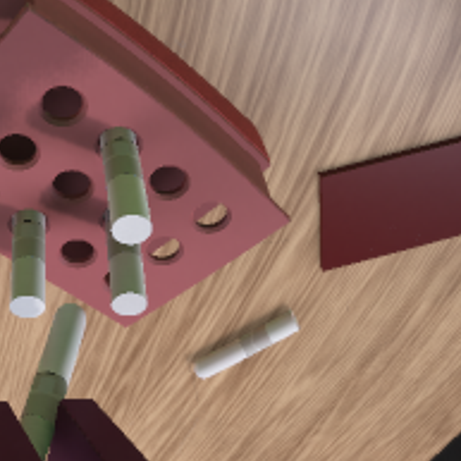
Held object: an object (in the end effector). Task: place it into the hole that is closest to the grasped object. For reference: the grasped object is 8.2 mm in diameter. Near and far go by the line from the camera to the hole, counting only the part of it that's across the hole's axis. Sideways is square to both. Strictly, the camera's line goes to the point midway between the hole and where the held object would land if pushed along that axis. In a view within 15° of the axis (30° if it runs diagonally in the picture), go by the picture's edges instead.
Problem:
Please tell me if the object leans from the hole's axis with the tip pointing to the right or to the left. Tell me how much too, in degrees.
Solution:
13° right
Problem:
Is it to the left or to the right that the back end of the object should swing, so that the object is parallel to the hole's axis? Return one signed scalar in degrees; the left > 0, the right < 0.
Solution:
-13
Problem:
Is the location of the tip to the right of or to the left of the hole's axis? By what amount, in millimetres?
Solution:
1 mm left
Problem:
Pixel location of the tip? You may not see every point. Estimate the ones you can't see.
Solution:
[73, 307]
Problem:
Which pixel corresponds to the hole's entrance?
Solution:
[77, 254]
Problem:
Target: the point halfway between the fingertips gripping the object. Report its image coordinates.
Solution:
[27, 437]
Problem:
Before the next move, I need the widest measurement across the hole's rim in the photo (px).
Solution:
34
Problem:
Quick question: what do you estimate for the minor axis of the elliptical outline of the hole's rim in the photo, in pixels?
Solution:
24
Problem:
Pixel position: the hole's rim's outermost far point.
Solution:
[77, 265]
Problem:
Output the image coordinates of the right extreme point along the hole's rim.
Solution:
[94, 253]
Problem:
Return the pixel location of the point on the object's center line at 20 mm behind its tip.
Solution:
[54, 370]
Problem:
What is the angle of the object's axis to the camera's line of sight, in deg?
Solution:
49
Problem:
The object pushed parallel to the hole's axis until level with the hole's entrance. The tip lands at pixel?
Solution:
[72, 258]
